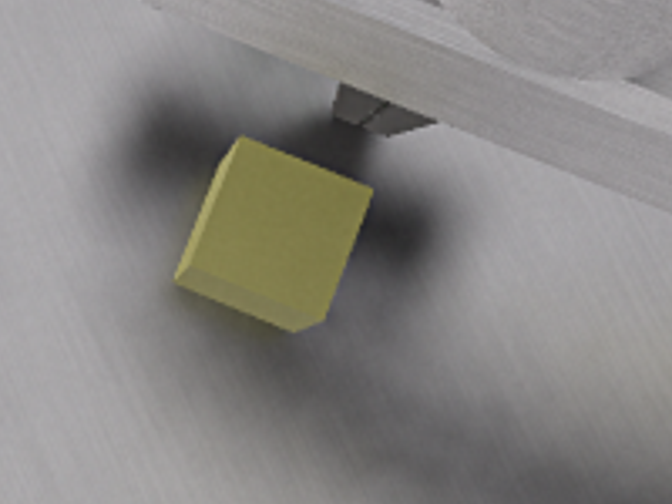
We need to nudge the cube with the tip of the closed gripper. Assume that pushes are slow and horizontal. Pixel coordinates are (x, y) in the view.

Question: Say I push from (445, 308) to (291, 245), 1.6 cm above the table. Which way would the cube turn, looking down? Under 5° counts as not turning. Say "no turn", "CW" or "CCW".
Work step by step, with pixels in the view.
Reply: In the view, it goes mostly left.
The center of mass is at (268, 237).
The push's line passes through the center of mass.
Pushing left, through the center of mass, slides it with almost no turn.
Answer: no turn
